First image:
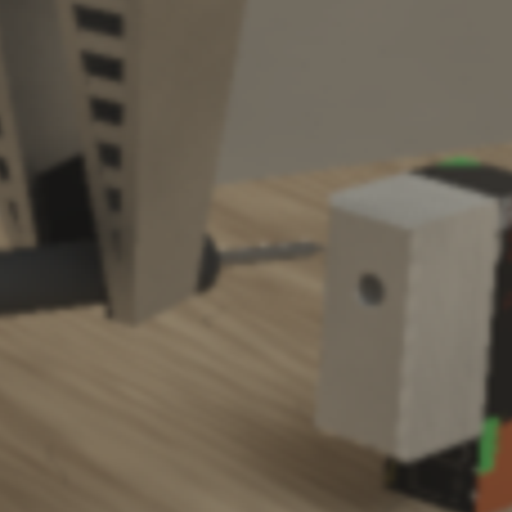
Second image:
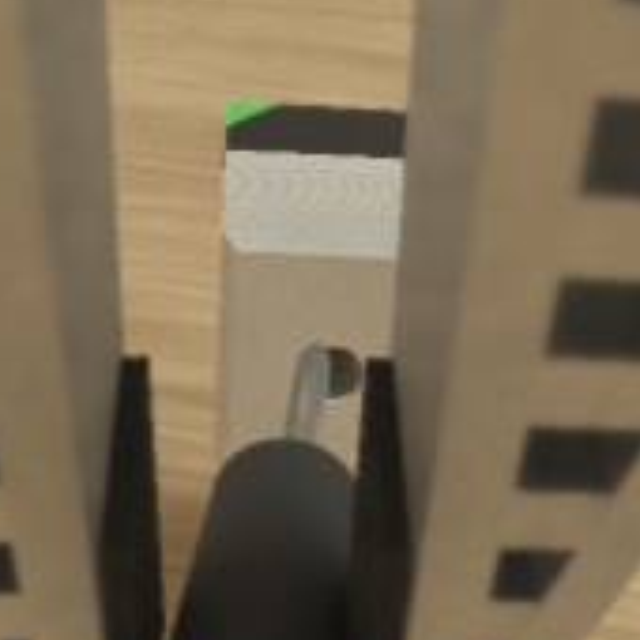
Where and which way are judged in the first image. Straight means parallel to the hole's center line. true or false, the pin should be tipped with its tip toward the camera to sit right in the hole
false
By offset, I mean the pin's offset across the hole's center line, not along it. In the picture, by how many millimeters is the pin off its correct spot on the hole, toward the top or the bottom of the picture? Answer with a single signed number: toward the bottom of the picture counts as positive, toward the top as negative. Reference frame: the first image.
-7.6 mm
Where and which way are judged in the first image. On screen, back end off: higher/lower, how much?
Higher, 8°
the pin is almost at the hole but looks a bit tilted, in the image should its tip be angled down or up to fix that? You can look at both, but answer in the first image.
its tip should be angled up.
